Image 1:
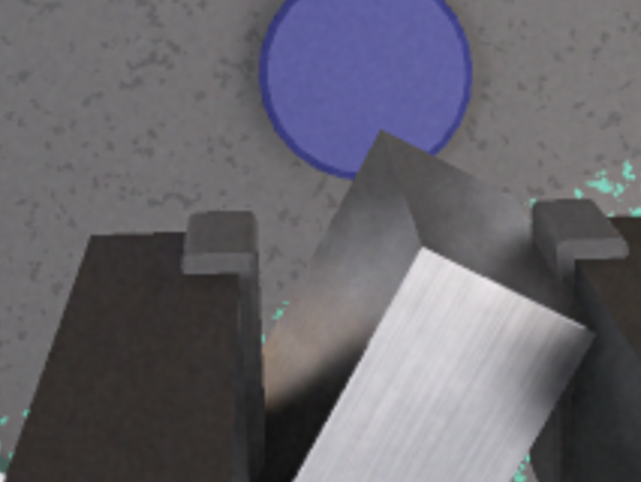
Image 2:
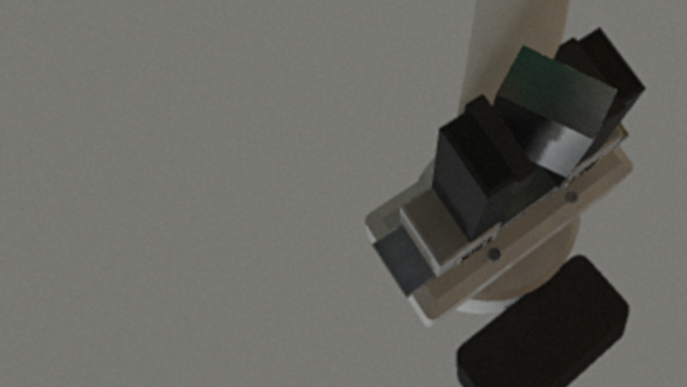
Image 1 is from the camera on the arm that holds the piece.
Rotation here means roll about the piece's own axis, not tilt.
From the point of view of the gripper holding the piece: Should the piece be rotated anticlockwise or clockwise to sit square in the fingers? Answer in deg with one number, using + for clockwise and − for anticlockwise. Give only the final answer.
-29

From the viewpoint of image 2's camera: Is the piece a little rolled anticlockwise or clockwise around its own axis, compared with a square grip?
Anticlockwise

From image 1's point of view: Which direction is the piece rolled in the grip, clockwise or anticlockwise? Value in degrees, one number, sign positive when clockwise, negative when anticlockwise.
29
